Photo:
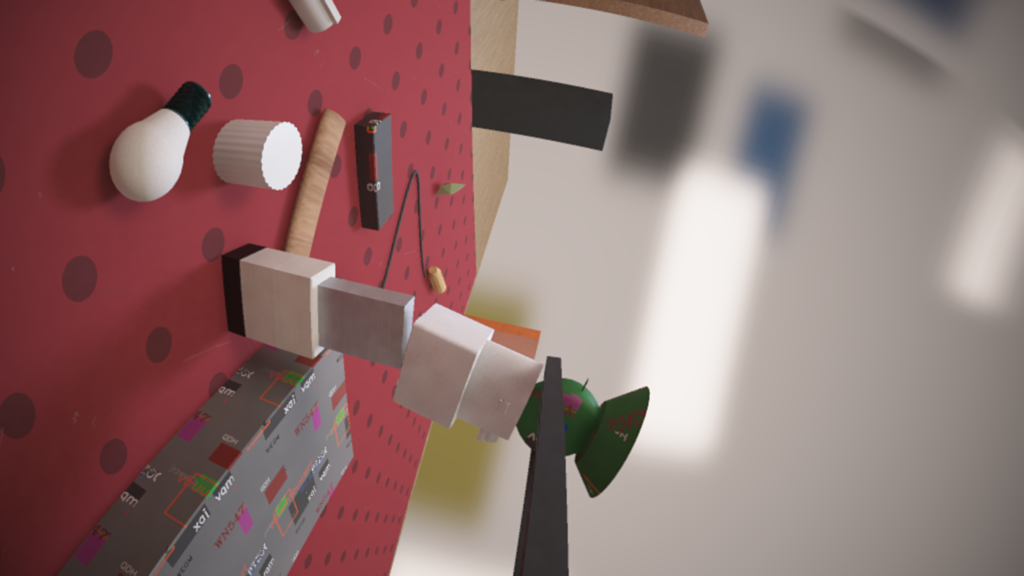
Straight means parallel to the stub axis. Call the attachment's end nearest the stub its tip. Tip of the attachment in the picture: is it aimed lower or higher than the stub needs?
higher
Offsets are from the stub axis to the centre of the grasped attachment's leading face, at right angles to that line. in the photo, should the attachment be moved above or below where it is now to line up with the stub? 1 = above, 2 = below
1
